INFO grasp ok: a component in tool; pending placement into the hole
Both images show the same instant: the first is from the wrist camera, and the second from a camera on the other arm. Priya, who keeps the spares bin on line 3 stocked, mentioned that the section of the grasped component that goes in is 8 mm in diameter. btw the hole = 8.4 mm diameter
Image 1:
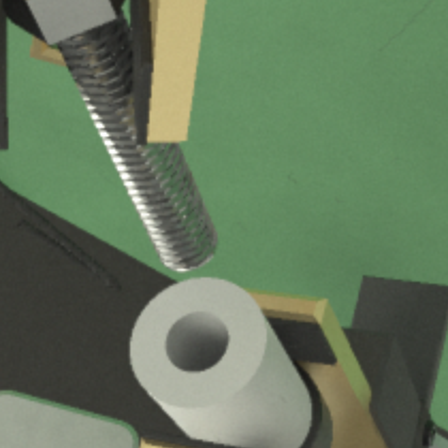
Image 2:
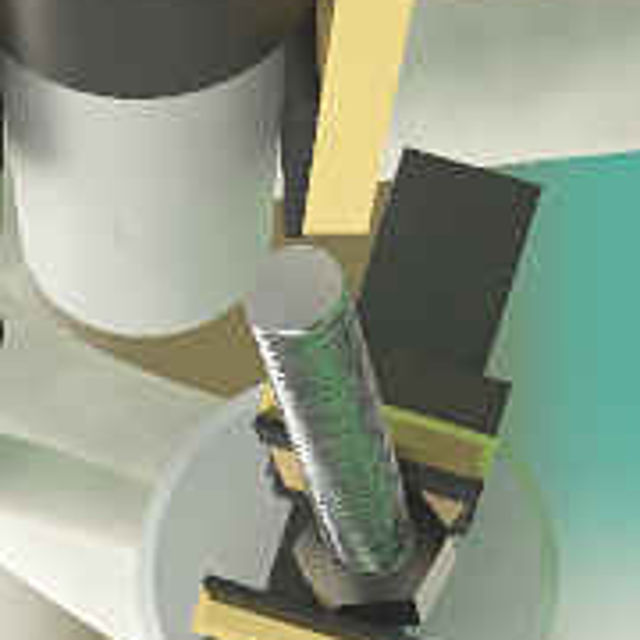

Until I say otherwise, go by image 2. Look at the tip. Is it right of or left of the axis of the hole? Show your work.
Tip at (293, 288), hole at (146, 225)
Gap along the axis ≈ 4.5 mm
Pushed straight in, it lands at (297, 255)
Its miss has a component of 152.0 px right
Scale that way ≈ 14.13 px/mm
Offset = 152.0 / 14.13 = 10.8 mm
Answer: Right
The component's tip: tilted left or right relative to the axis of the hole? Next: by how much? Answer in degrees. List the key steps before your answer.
Tip at (293, 288)
30 mm back along its center line: (353, 482)
If it were straight, that would be at (274, 462)
The difference has a component of 79.4 px right
At about 11.62 px/mm, that's 79.4 / 11.62 = 6.8 mm
Its back end leans asin(6.8 / 30) = 13° that way, so its tip points left
Answer: 13° left
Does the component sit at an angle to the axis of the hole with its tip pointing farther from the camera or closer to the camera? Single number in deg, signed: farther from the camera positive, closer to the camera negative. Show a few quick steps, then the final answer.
Tip at (293, 288)
30 mm back along its center line: (353, 482)
If it were straight, that would be at (274, 462)
The difference has a component of 21.1 px closer to the camera
At about 10.56 px/mm, that's 21.1 / 10.56 = 2.0 mm
Its back end leans asin(2.0 / 30) = 4° that way, so its tip points farther from the camera
Answer: 4
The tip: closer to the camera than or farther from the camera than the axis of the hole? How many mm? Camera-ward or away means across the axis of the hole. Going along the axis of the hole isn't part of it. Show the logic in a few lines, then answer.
Image 2: tip at (293, 288), hole at (146, 225)
Image 1: tip at (189, 248), hole at (196, 341)
Let g be the gap along the axis, d the offset away from image 2's camera, and s the offset to the right in image 2
s ≈ 10.8 mm
In image 2 it looks 4.7 mm out along the axis: 0.52 g - 0.85 d + 0.06 s = 4.7
In image 1 it looks 6.3 mm across the axis (right is positive): 0.7 d + 0.71 s = 6.3
Solving: g = 4.6 mm, d = -2.0 mm
Answer: 2.0 mm closer
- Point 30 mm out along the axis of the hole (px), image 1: (119, 238)
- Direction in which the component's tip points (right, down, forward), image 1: [0.37, 0.56, 0.74]
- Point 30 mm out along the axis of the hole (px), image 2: (150, 412)
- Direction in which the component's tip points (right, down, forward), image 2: [-0.24, -0.42, -0.88]
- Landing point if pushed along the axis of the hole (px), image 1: (199, 263)
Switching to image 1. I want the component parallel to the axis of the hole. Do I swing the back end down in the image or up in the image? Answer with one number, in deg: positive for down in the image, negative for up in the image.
14
